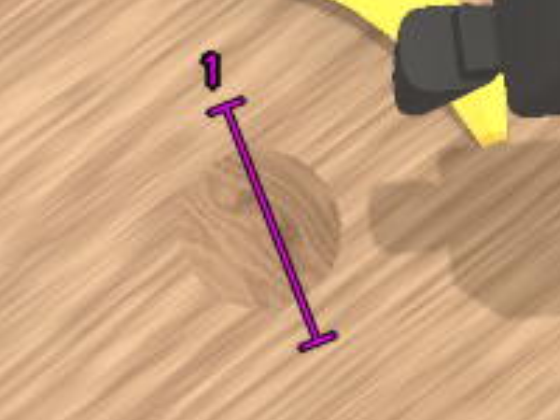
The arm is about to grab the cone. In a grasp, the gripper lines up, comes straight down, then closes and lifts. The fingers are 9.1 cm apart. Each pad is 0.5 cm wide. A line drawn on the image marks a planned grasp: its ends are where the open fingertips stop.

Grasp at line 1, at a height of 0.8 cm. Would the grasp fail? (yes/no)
yes
